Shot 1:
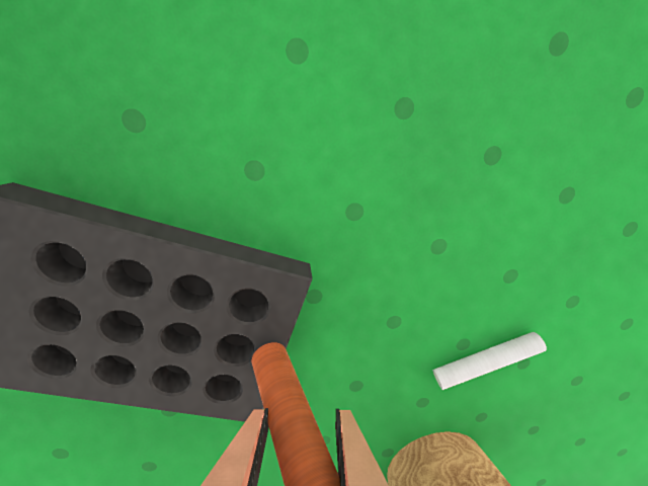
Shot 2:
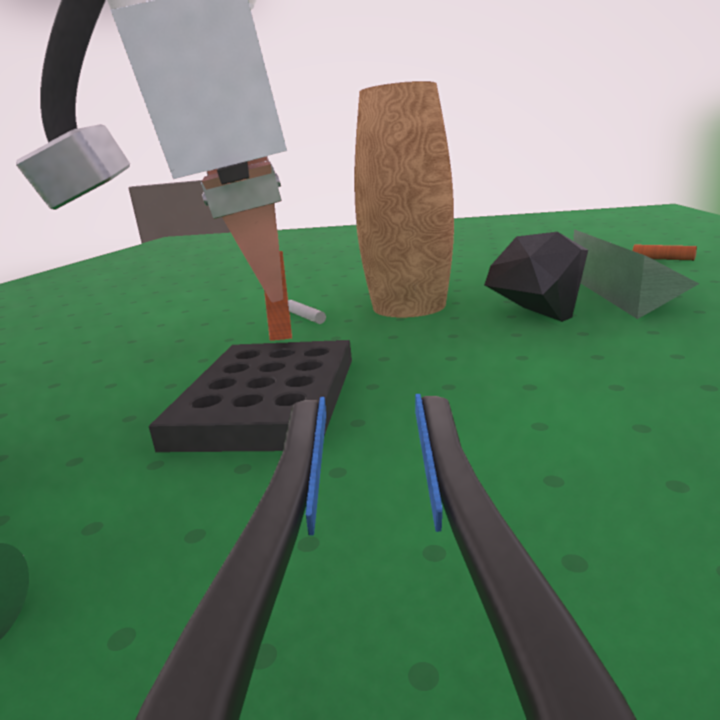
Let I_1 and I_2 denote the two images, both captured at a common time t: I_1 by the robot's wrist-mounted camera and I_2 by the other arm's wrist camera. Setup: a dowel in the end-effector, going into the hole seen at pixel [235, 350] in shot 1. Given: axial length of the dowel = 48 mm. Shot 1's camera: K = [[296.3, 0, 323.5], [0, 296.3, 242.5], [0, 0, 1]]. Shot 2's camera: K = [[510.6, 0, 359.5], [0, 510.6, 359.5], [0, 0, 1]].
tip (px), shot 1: (269, 357)
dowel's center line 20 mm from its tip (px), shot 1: (285, 404)
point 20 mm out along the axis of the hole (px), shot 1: (224, 397)
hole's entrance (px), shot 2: (281, 352)
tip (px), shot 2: (281, 339)
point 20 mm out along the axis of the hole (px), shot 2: (276, 317)
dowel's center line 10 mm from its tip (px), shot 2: (279, 321)
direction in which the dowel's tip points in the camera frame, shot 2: [0.10, 0.99, 0.08]
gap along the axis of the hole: 3.6 mm
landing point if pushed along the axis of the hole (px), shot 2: (282, 345)
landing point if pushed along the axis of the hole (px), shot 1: (269, 350)

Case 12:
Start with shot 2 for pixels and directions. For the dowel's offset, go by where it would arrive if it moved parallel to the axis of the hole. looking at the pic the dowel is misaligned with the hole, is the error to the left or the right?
to the right

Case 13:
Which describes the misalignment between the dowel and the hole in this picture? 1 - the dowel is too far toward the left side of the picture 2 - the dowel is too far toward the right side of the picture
2

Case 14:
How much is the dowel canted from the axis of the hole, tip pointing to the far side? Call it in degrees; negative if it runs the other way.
-17

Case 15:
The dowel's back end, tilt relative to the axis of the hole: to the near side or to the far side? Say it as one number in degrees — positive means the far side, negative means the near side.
+17
